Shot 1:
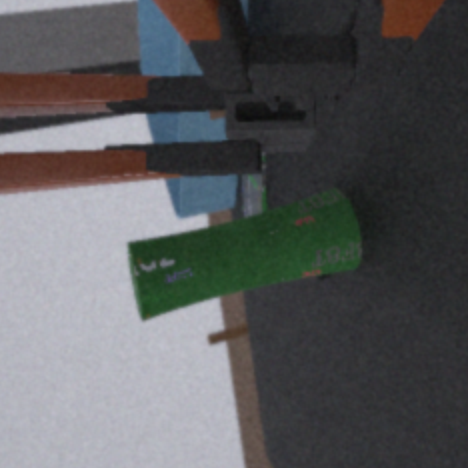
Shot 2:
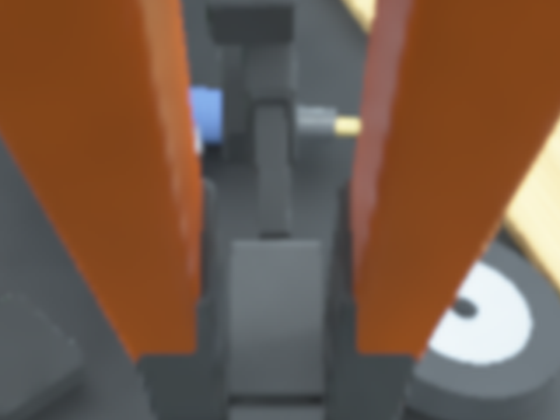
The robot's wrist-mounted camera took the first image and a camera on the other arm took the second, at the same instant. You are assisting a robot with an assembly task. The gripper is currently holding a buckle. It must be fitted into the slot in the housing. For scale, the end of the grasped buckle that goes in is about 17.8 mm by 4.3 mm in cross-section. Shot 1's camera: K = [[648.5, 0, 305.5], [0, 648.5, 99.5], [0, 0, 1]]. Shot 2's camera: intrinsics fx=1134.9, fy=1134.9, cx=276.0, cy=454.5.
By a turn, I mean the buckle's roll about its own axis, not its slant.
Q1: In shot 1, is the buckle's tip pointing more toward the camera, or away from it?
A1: away
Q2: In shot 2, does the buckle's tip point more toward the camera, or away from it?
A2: toward
